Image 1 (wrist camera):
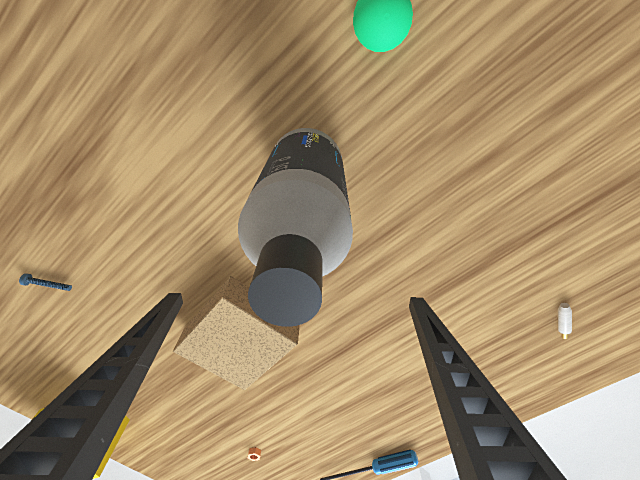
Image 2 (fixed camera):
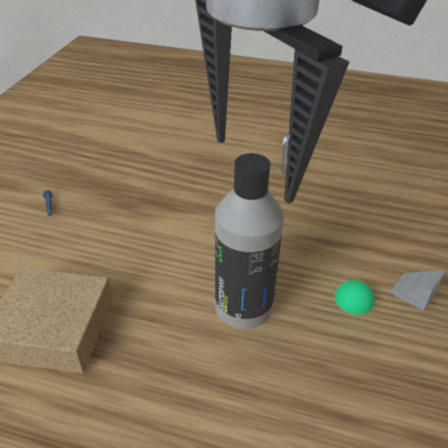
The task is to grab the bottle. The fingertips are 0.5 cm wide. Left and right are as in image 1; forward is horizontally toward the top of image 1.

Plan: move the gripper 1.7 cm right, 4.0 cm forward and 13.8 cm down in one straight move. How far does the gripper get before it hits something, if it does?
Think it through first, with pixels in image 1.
Path of the gripper's tip: [295, 300] to [334, 124]
Height above the table: 16.8 cm to 3.0 cm
After 12.3 cm, the body of the gripper hits the bottle at [267, 273].
Answer: About 12.3 cm

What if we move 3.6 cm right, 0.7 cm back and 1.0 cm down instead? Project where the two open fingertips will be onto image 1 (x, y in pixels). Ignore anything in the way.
[280, 298] and [489, 301]
